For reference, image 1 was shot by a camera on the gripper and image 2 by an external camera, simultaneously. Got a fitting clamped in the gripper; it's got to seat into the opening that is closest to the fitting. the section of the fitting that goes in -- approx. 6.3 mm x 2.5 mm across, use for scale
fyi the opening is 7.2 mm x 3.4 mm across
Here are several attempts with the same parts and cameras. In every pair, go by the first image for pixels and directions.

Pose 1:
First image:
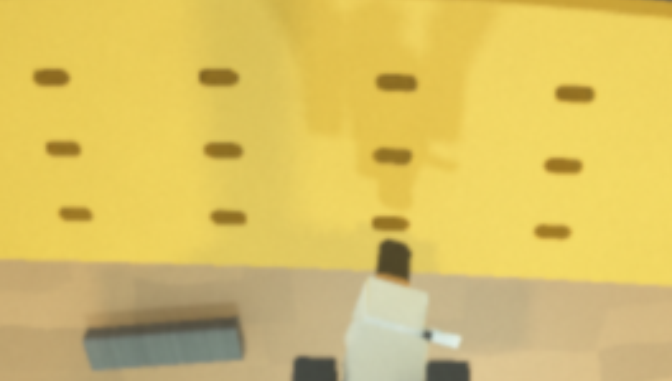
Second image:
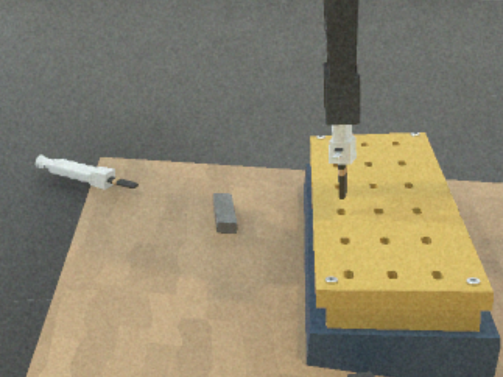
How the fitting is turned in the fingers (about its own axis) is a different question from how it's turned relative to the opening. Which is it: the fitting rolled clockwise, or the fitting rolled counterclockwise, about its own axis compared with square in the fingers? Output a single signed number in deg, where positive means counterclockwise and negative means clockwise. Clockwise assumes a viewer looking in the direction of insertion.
-16
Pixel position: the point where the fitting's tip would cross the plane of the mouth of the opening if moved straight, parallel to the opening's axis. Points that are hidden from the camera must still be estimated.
x=396, y=222

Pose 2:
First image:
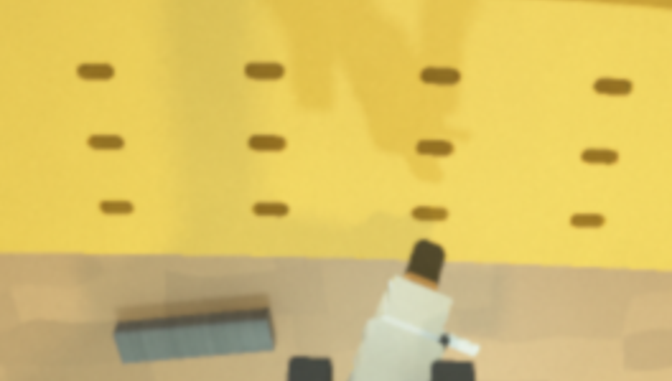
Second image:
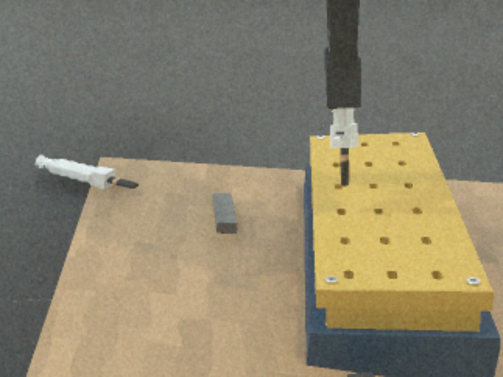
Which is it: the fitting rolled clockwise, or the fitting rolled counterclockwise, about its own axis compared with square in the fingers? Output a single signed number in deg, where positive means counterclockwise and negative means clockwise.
-18
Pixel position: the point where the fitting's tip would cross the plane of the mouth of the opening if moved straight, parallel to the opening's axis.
x=430, y=207

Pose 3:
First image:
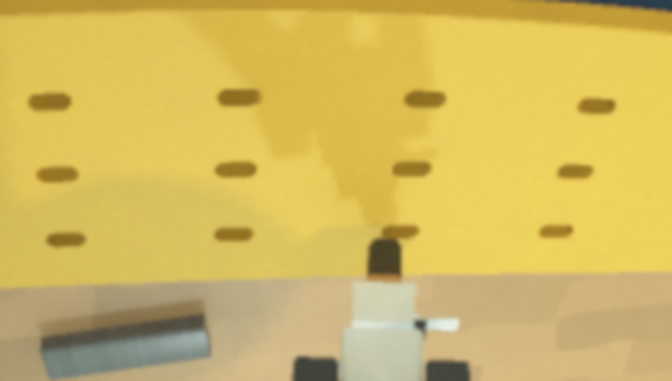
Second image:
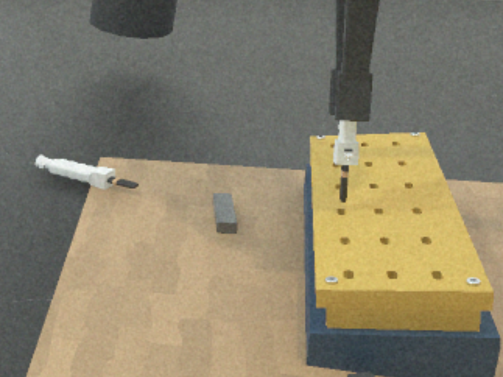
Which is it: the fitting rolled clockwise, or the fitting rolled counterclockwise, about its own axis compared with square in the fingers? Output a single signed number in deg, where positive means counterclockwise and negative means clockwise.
0
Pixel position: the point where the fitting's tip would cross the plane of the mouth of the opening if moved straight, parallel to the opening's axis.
x=382, y=229

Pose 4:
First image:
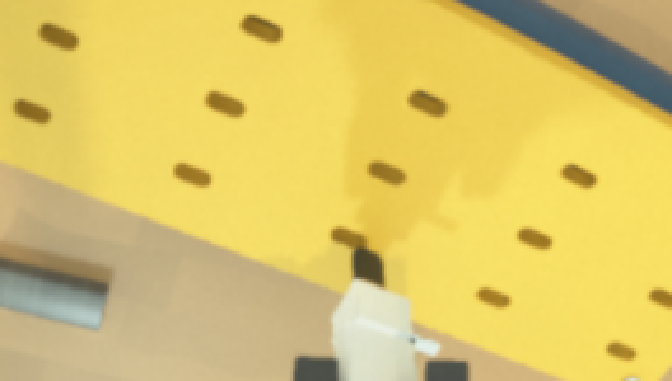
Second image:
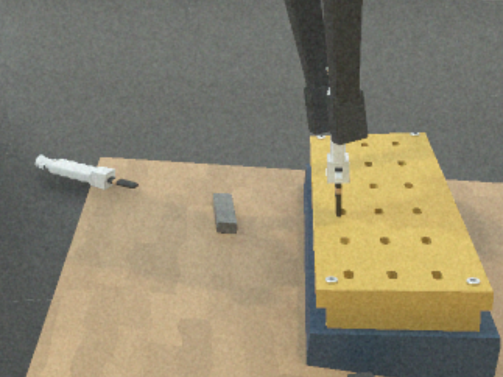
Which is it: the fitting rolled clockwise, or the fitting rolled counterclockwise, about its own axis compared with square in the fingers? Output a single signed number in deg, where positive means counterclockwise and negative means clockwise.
-26
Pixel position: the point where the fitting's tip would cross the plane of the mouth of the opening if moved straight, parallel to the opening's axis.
x=367, y=253
